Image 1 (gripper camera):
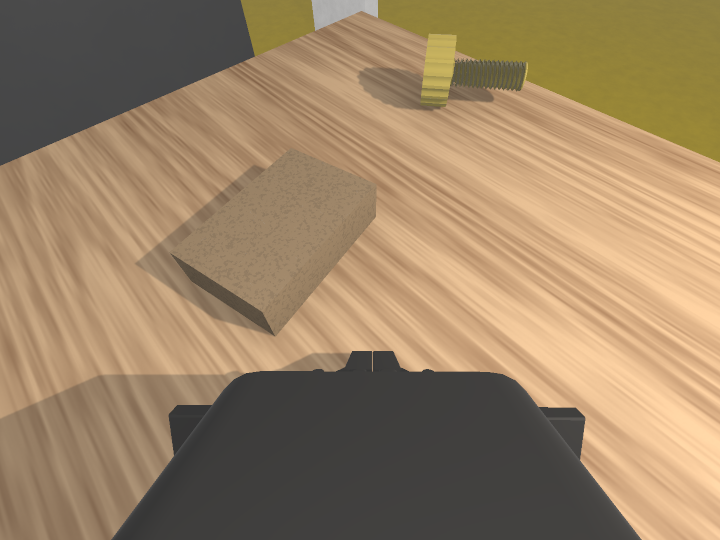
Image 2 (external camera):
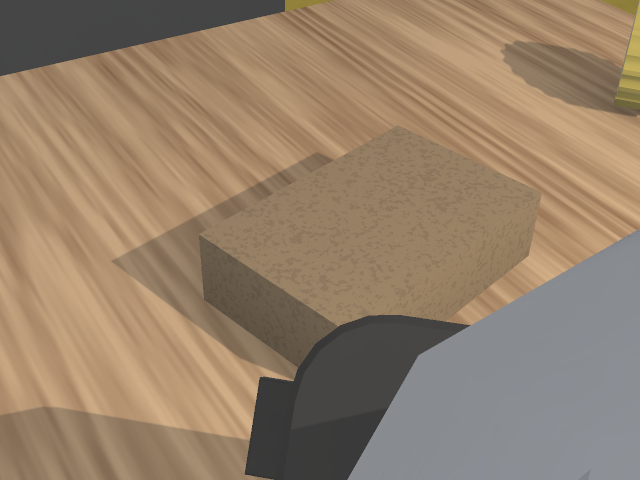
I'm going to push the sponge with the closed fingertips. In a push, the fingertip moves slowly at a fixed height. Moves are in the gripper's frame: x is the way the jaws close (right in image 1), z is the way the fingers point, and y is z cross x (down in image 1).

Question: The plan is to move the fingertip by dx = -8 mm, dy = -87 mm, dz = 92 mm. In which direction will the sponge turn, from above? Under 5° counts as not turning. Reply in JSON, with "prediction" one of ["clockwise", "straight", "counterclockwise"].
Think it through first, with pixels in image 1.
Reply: The push goes from (372, 361) to (359, 168).
In image 1, it goes mostly up.
The center of mass is at (284, 232).
The push's line passes right of the center of mass.
Pushing up, right of the center of mass, turns it counterclockwise.
Answer: {"prediction": "counterclockwise"}
